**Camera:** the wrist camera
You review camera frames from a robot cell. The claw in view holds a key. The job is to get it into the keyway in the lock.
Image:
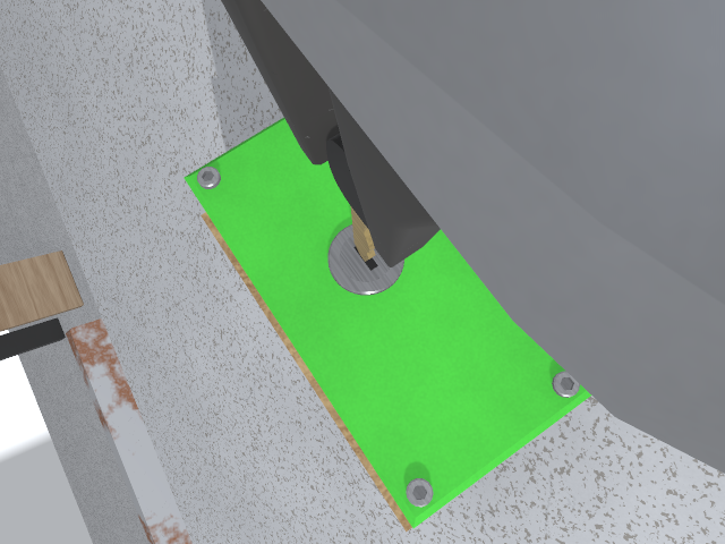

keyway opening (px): [365, 256]
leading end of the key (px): [365, 256]
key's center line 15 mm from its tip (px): [364, 231]
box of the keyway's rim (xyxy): [353, 242, 378, 270]
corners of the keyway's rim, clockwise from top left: [353, 247], [361, 242], [378, 265], [370, 270]
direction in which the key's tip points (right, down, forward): [0.02, 0.35, 0.94]
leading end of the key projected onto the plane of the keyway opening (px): [365, 256]
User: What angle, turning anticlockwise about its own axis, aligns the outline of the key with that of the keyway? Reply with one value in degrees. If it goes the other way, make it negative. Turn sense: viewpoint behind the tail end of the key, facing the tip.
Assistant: 0
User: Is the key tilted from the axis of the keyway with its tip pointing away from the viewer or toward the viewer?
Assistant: toward
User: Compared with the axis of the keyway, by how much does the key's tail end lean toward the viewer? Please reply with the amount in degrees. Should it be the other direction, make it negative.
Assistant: -3
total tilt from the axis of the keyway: 3°
